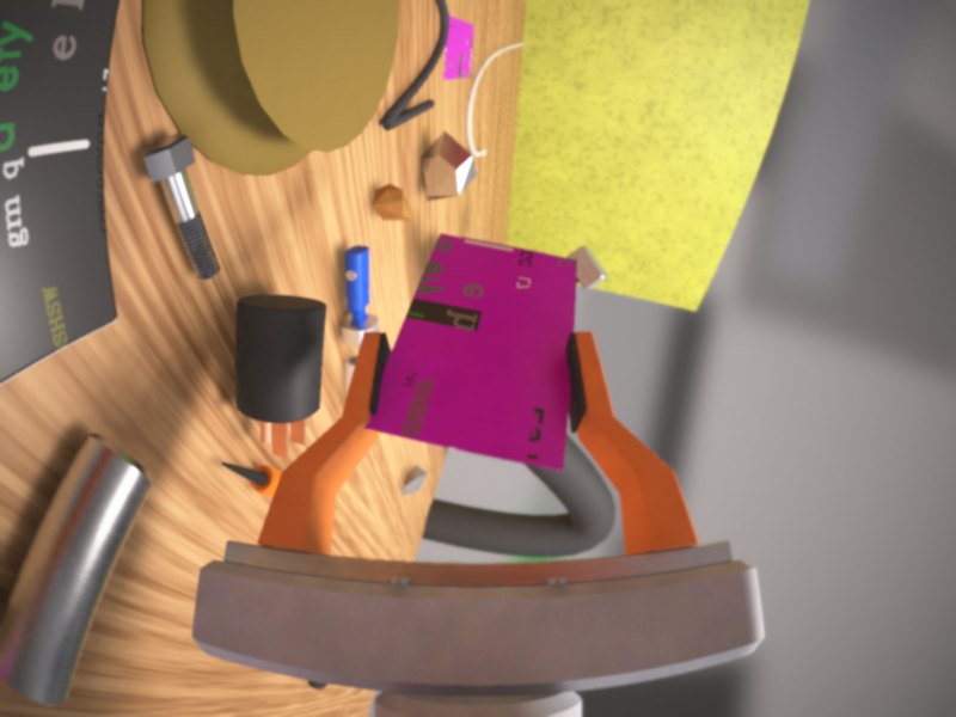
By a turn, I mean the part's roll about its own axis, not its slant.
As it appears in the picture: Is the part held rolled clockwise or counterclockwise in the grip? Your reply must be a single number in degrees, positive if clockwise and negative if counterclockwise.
5
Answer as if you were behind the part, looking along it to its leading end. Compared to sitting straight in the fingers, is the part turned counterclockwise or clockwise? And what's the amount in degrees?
Clockwise, 5°
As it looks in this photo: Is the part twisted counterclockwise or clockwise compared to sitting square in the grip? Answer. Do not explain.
Clockwise
